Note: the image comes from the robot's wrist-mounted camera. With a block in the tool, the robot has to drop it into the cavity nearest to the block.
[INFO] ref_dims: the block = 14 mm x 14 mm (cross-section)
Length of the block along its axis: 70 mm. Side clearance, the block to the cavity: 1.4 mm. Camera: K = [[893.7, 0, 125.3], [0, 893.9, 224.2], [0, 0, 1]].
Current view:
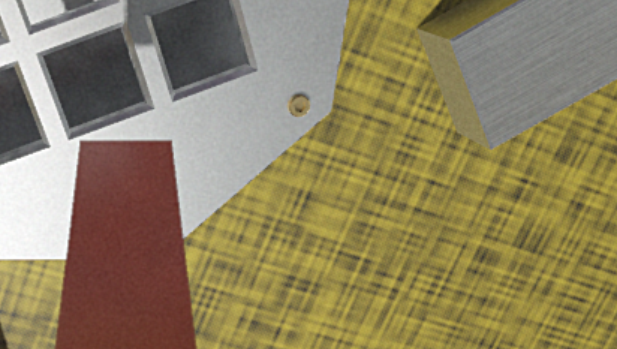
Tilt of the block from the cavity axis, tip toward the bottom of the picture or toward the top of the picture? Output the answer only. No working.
up
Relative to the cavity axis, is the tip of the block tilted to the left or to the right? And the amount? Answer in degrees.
9° right
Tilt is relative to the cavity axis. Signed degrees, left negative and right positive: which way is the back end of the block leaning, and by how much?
-9°
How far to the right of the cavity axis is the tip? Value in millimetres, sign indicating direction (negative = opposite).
-1.4
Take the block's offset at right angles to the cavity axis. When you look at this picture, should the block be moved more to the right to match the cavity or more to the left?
right
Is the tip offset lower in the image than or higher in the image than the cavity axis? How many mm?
5.9 mm lower
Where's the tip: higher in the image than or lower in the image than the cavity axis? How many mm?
5.9 mm lower
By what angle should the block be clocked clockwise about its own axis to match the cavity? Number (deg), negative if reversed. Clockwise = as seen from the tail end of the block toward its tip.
-18
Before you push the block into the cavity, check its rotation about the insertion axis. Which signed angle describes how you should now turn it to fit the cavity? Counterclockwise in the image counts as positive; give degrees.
+18°
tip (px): (125, 181)
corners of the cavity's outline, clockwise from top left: (43, 56), (122, 27), (148, 105), (71, 133)
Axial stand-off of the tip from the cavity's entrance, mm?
Can't tell exactly when looking along the axis: about 35 to 54 mm. A side view would settle it.
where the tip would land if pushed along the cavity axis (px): (90, 110)
